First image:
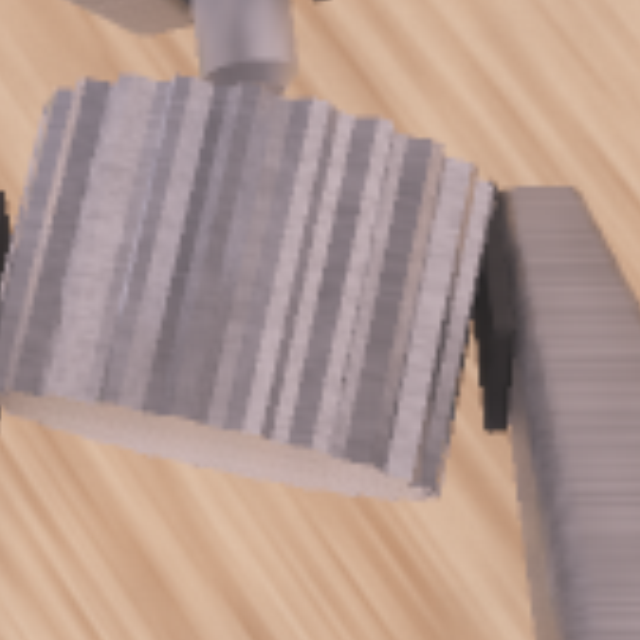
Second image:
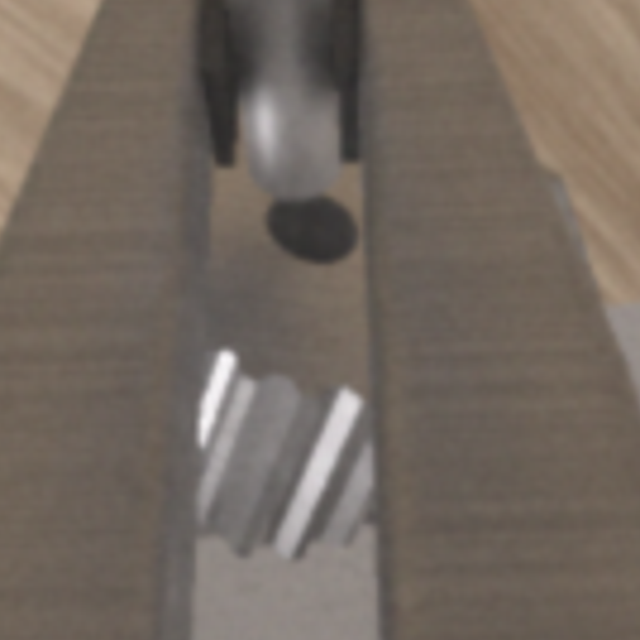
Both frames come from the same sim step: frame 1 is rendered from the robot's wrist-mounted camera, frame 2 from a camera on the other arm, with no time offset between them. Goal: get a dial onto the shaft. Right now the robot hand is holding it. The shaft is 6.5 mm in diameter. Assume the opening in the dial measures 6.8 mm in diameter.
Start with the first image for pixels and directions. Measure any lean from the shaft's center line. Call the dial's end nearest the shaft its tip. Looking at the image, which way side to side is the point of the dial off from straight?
Right
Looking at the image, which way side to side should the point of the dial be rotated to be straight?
Left
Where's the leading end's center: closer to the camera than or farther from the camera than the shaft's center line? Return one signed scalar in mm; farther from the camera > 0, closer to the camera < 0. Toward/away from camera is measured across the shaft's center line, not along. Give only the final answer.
-1.2
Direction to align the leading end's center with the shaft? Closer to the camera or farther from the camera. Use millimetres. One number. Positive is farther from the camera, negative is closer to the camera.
+1.2
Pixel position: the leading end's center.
(267, 157)
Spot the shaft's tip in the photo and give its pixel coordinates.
(252, 93)
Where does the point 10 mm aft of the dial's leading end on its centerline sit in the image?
(235, 308)
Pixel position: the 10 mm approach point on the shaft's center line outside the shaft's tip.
(269, 242)
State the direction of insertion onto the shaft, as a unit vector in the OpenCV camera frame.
[-0.10, -0.97, 0.22]
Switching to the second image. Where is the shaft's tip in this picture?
(296, 172)
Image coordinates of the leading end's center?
(312, 226)
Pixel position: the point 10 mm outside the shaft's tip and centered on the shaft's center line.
(305, 260)
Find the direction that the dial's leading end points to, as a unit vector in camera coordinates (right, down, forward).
[0.24, -0.73, -0.64]
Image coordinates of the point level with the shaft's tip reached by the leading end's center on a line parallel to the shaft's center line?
(308, 183)
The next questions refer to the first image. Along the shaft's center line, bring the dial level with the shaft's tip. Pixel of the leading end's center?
(259, 86)
